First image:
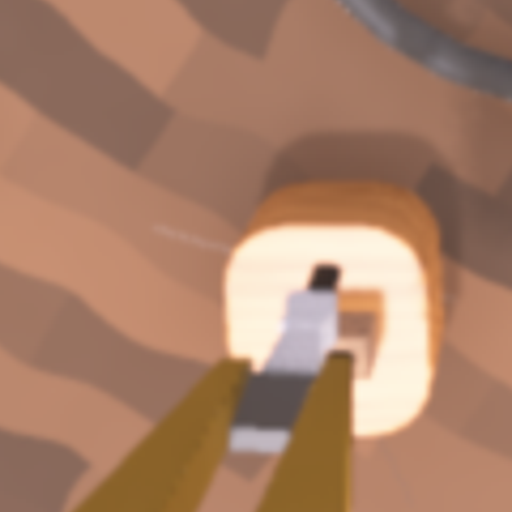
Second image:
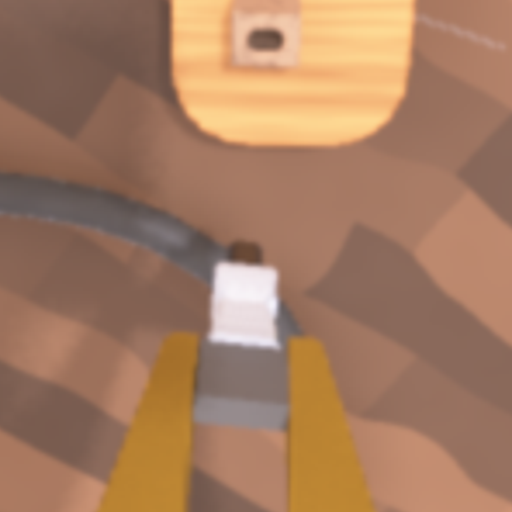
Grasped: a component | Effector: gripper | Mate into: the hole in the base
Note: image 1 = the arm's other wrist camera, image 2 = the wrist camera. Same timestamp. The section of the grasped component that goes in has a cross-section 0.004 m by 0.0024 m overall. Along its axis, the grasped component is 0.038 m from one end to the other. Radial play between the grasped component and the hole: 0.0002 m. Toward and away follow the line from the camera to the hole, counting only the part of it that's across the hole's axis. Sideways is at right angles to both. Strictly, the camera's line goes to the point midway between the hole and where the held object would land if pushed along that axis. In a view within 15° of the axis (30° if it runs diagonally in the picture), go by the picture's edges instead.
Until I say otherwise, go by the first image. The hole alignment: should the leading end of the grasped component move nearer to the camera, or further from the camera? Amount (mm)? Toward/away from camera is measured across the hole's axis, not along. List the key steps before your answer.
The first image: tip at (327, 270), hole at (340, 360)
The second image: tip at (245, 250), hole at (266, 41)
Let g be the gap along the axis, d the offset away from the first image's camera, and s the offset to the right in the first image
s ≈ -5.9 mm
In the first image it looks -10.2 mm out along the axis: 0.47 g + 0.88 d + 0.02 s = -10.2
In the second image it looks 23.6 mm out along the axis: 0.31 g - 0.87 d - 0.38 s = 23.6
Solving: g = 14.7 mm, d = -19.3 mm
Answer: Further, 19.3 mm
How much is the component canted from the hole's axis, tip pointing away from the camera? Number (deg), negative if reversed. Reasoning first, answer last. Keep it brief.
If it were straight, the component would be seen about 25° from end-on
It's seen about 30° from end-on
Its rear end leans 30 - 25 = 5° further from the camera, so its tip points nearer to the camera
Answer: -5
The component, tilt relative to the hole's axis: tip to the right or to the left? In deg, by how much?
Left, 2°
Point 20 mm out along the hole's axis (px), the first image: (315, 429)
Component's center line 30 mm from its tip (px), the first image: (283, 398)
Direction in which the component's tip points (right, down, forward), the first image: [0.00, -0.35, 0.94]
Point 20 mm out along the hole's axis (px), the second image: (265, 101)
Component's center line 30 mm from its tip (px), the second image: (242, 370)
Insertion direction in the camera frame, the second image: [0.04, -0.47, 0.88]
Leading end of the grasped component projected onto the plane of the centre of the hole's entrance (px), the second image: (246, 196)
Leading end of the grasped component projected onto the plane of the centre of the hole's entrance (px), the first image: (345, 227)
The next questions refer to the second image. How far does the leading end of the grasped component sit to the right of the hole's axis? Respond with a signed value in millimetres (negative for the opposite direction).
-2.0
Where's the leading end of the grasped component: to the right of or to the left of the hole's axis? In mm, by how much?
Left, 2.0 mm
